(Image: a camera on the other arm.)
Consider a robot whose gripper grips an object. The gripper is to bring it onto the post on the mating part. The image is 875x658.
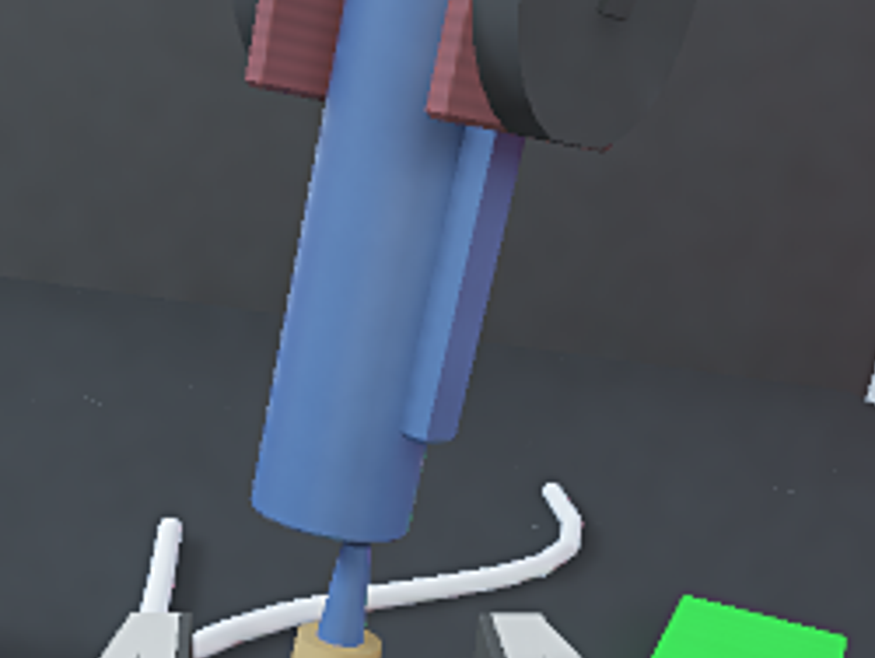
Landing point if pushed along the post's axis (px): (323, 549)
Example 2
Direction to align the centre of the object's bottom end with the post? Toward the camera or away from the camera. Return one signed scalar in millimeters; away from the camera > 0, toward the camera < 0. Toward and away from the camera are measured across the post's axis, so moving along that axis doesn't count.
3
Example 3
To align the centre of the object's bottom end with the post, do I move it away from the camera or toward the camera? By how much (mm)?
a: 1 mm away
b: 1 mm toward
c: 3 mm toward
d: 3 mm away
d
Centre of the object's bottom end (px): (328, 517)
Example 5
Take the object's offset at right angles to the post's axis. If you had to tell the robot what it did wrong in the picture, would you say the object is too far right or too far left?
I'd say it's too far left.
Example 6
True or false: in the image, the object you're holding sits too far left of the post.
True
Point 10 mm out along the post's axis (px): (378, 425)
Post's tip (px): (357, 543)
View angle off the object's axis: 75°
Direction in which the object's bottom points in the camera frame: [-0.17, 0.93, 0.34]
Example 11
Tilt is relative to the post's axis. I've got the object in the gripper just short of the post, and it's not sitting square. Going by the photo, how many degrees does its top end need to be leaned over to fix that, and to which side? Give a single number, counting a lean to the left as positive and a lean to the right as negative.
2°
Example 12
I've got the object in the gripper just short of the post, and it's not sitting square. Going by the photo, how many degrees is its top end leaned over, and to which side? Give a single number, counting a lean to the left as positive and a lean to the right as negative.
-2°
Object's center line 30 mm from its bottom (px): (410, 126)
